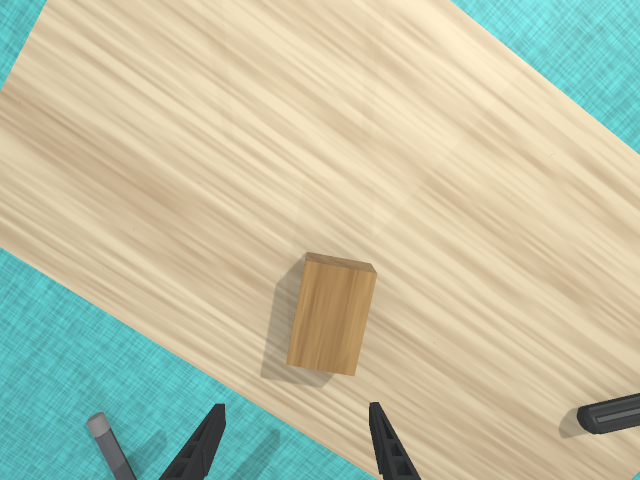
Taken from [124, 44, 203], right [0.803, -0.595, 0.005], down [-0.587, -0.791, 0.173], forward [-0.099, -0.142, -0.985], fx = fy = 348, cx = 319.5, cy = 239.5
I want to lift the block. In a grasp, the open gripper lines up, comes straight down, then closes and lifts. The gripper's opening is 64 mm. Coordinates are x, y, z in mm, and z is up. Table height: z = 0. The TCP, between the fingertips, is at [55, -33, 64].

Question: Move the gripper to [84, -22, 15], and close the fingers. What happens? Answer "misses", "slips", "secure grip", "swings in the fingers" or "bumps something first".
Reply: secure grip

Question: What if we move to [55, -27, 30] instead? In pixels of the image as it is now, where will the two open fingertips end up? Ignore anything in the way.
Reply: [234, 364] and [353, 362]
